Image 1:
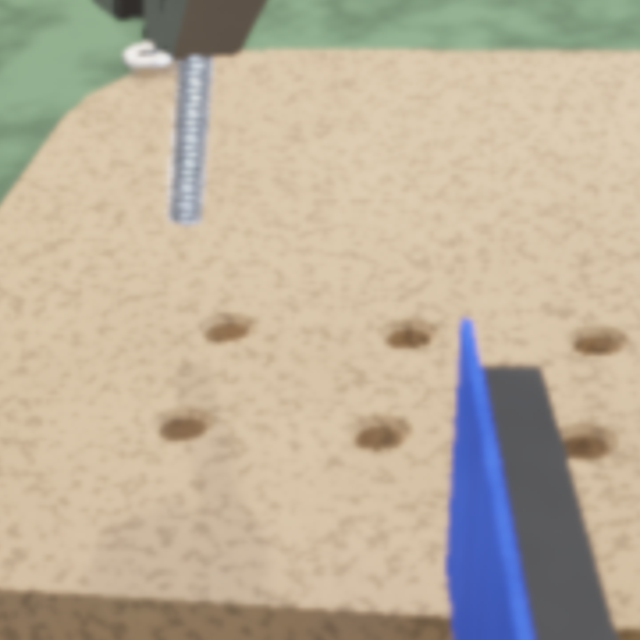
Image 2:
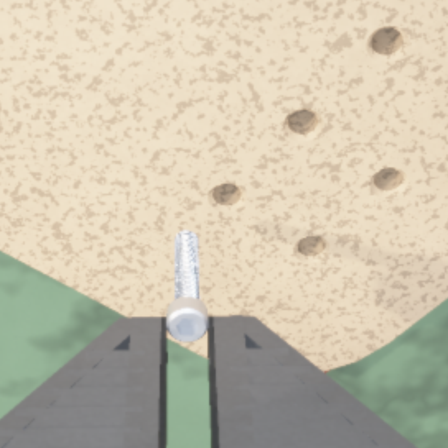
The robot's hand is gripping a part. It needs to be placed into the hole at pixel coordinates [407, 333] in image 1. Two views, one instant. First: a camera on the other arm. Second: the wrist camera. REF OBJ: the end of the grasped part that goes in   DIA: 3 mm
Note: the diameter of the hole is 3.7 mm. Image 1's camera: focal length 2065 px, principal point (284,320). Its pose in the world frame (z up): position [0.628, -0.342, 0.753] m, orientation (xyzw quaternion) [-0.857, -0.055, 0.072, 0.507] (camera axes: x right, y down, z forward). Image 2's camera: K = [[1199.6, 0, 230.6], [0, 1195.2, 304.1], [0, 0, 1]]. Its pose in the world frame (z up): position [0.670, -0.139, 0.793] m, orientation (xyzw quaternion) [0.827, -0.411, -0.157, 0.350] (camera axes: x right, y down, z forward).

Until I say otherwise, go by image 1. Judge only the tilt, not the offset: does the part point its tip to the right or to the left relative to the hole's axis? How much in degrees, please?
Left, 9°

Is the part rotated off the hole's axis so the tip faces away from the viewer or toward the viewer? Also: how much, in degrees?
Toward, 4°

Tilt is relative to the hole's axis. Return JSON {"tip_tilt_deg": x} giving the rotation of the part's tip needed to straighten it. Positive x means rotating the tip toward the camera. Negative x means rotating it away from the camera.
{"tip_tilt_deg": -4}

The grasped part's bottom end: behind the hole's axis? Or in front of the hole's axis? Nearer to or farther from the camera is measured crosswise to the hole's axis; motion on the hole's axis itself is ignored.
Behind

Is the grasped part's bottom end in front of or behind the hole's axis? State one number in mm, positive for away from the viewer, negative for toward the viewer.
+7.8

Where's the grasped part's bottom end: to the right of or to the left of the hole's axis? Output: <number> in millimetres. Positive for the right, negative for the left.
-16.9

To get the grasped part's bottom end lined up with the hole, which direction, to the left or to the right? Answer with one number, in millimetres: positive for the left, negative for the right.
-16.9
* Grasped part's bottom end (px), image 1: (184,219)
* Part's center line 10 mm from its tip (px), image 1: (192,100)
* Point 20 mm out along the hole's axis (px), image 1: (396,95)
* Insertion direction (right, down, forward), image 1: [0.07, 0.88, 0.48]
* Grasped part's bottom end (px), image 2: (186,239)
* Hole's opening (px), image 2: (303,125)
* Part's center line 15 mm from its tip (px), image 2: (187,310)
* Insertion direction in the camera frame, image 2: [-0.03, -0.71, 0.71]
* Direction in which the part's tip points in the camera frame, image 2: [-0.04, -0.58, 0.81]
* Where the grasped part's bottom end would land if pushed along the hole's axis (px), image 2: (186,200)
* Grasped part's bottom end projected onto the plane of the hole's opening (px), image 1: (192,303)

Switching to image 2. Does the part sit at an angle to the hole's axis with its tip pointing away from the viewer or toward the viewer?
Away

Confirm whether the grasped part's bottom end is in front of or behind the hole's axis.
Behind

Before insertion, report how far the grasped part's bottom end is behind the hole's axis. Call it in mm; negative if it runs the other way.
+10.9
